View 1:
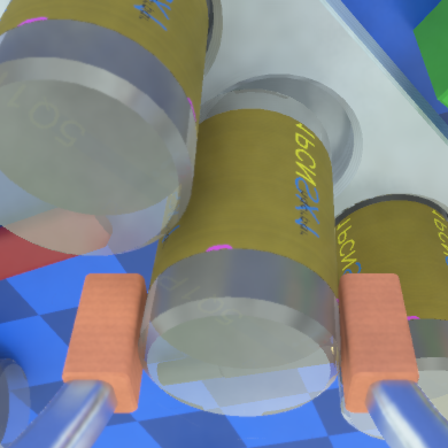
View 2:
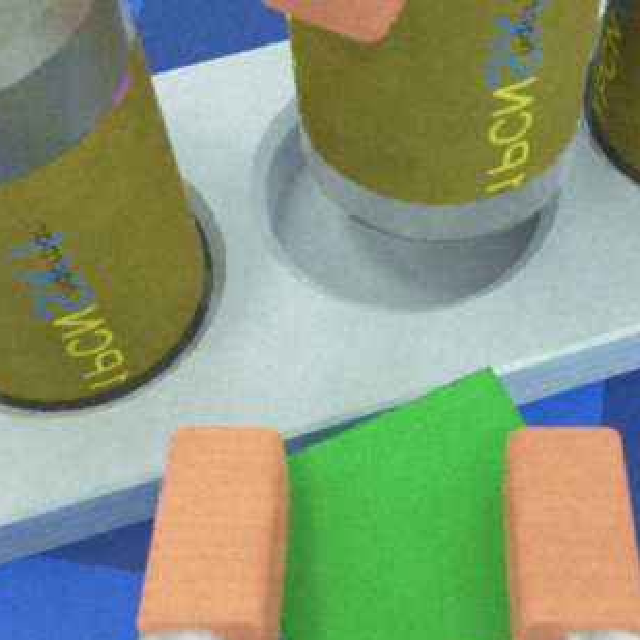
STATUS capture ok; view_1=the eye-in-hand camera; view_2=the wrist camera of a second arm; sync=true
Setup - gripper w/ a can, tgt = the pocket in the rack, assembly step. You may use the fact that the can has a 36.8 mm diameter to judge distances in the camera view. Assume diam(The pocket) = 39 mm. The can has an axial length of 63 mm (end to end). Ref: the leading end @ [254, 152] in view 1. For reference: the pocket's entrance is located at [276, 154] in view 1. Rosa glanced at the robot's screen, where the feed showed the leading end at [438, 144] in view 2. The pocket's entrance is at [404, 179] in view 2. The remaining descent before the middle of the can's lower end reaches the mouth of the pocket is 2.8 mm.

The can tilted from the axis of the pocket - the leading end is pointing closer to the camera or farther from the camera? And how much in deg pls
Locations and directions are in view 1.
1 deg closer

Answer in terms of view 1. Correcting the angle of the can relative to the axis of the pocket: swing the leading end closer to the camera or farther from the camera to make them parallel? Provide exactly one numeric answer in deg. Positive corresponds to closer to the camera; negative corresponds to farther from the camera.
-1

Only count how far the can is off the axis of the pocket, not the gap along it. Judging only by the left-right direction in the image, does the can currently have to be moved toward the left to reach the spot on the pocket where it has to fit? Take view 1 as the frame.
No

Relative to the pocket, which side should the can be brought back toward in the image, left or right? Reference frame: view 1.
Right

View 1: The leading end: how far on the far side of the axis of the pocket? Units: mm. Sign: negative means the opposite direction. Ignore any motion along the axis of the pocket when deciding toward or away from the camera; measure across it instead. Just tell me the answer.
-3

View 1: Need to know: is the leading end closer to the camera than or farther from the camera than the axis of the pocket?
Closer

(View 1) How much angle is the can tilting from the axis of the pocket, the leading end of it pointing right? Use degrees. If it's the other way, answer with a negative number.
3

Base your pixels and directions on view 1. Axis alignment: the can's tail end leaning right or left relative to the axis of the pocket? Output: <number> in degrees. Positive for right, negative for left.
-3
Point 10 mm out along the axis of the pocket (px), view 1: [277, 179]
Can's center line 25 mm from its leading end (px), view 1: [249, 223]
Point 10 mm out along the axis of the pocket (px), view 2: [403, 130]
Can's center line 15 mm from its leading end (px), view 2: [440, 59]
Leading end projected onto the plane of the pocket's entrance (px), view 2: [438, 157]
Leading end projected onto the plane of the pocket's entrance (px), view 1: [254, 145]
